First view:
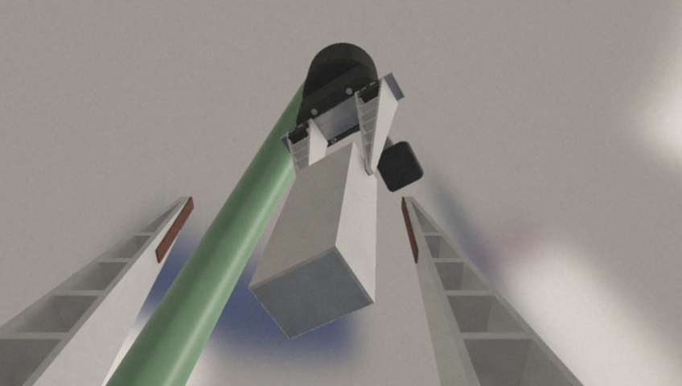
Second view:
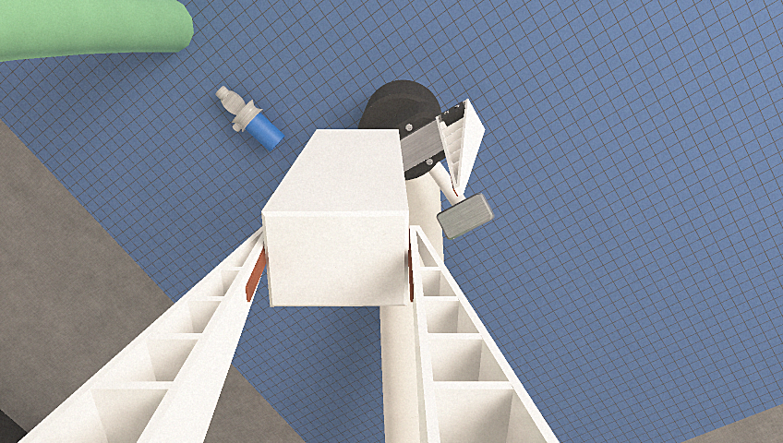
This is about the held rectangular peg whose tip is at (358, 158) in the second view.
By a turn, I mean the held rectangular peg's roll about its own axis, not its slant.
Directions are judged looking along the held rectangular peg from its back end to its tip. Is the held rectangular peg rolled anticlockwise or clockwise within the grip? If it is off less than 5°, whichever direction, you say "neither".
neither
